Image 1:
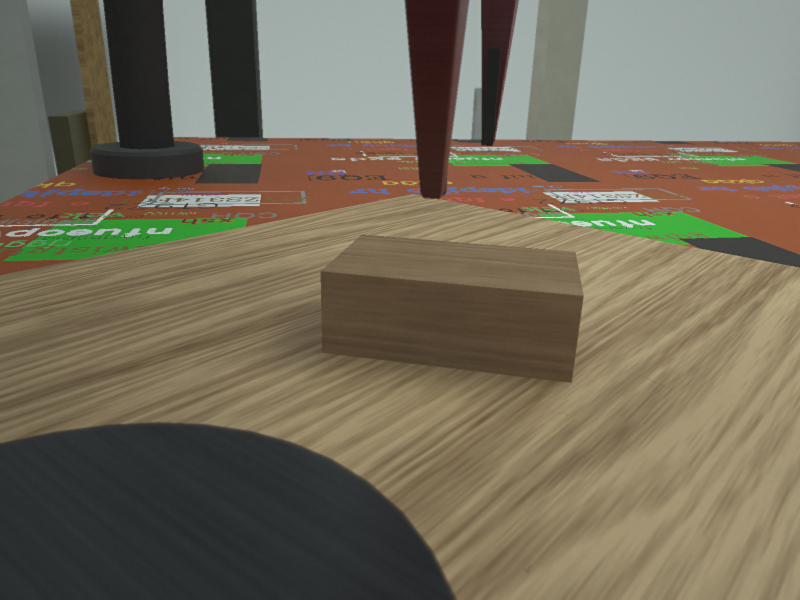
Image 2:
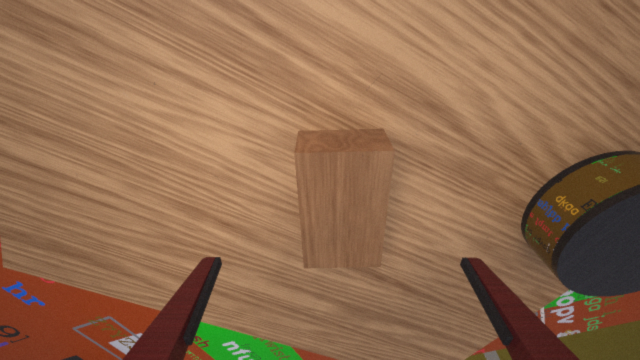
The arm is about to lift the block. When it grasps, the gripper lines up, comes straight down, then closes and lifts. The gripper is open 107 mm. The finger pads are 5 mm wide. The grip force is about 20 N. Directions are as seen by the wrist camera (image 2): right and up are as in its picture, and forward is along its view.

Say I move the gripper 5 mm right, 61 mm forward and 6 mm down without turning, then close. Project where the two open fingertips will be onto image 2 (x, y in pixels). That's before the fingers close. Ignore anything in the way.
(260, 242) and (422, 243)

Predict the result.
It's held firmly, and lifts cleanly.

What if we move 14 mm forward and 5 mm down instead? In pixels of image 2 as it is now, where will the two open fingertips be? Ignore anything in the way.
(231, 262) and (446, 263)

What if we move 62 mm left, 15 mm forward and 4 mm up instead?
(106, 244) and (321, 244)

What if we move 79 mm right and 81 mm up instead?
(398, 79) and (636, 79)

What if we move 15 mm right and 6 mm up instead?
(255, 247) and (494, 248)

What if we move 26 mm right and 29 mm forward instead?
(288, 245) and (482, 245)

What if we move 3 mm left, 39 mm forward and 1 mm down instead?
(240, 242) and (422, 243)

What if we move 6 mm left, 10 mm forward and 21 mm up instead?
(215, 210) and (437, 211)

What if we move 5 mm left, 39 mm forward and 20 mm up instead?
(236, 206) and (419, 206)
